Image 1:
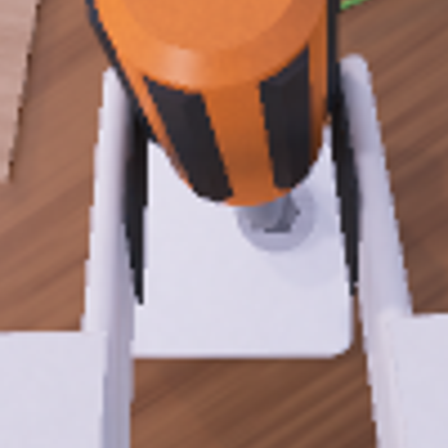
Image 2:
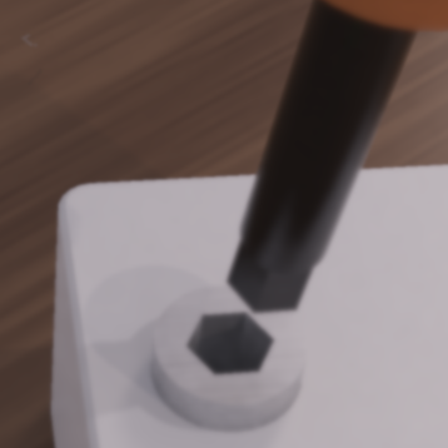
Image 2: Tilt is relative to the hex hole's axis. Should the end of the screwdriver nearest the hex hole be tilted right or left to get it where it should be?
right
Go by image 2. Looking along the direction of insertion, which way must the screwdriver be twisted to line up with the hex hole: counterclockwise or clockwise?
clockwise
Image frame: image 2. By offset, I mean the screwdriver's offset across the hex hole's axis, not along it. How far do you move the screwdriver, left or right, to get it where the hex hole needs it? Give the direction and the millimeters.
3 mm left
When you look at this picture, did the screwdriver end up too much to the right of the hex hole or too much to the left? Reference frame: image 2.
right
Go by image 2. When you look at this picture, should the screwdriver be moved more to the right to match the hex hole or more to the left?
left
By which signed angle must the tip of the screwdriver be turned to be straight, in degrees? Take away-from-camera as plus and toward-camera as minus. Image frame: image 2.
-11°
